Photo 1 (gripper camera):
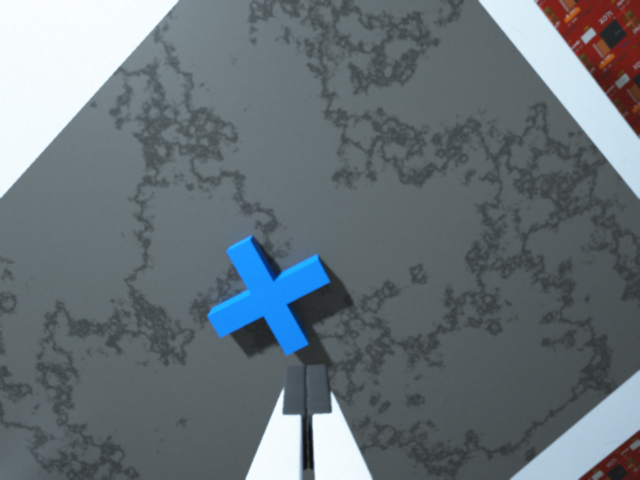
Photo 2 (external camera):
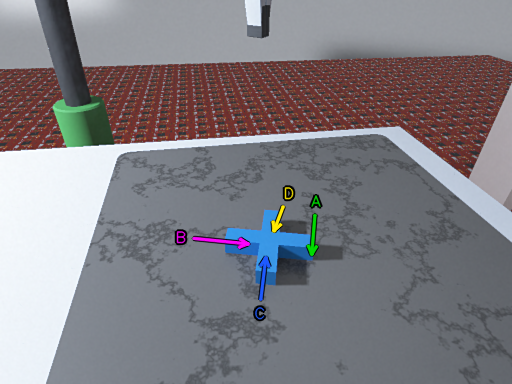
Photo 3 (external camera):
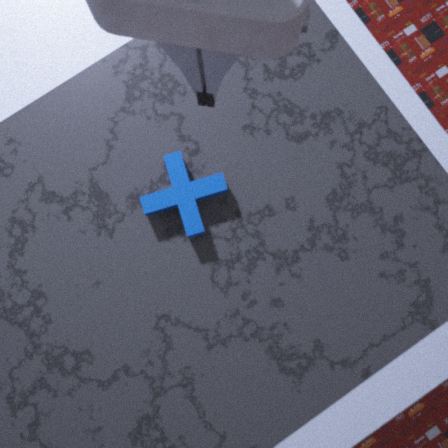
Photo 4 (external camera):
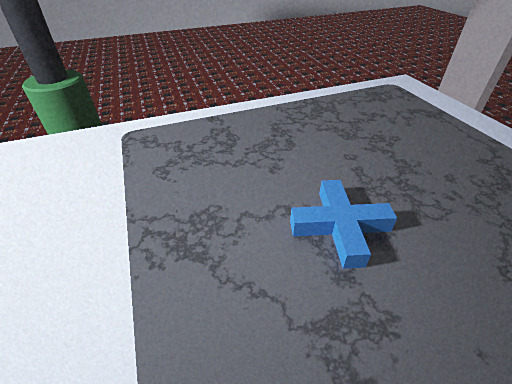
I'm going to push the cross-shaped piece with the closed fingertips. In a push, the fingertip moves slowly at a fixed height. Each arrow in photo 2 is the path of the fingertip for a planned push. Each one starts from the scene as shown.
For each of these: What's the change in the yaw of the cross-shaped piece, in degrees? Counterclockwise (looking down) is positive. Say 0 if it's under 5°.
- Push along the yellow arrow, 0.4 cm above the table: 0
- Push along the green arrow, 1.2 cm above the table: -26
